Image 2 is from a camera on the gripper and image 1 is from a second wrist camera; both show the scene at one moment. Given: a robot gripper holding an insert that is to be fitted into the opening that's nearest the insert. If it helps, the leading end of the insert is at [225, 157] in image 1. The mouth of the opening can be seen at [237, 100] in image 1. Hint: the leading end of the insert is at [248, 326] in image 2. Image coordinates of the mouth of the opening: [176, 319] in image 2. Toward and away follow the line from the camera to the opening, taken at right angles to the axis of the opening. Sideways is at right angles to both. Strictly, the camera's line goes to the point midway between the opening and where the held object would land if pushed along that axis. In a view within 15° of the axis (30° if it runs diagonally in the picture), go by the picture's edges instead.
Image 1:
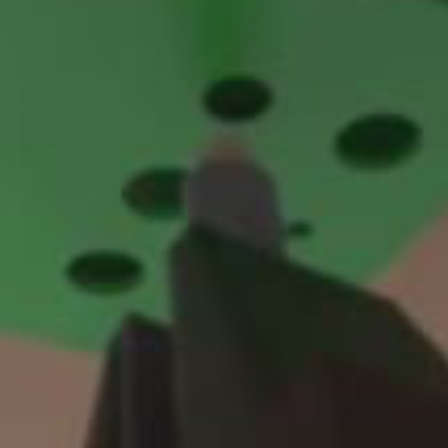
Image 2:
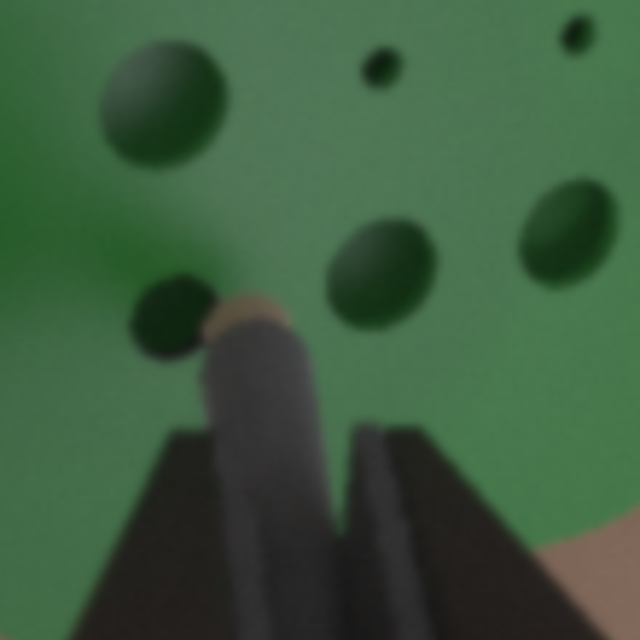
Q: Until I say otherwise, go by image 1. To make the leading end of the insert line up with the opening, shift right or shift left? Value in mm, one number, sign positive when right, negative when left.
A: 1
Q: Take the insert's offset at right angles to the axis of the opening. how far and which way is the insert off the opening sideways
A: 1 mm left
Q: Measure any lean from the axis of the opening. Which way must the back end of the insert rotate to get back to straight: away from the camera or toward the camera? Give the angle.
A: Away from the camera, 17°
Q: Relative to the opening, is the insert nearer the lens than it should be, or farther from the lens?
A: Farther
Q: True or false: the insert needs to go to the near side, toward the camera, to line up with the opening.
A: True
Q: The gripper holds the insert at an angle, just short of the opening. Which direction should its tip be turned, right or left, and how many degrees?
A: Right, 3 degrees
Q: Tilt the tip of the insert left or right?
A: Right
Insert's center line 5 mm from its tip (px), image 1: [230, 189]
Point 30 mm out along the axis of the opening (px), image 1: [257, 399]
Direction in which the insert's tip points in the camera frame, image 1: [0.00, -0.48, 0.88]
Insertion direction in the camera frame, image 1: [0.02, -0.72, 0.69]
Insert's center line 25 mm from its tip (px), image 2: [289, 584]
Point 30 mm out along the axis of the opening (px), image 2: [366, 564]
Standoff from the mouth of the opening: 4 mm
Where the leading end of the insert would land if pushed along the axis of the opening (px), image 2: [227, 302]
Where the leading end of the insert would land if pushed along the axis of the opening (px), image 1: [223, 126]
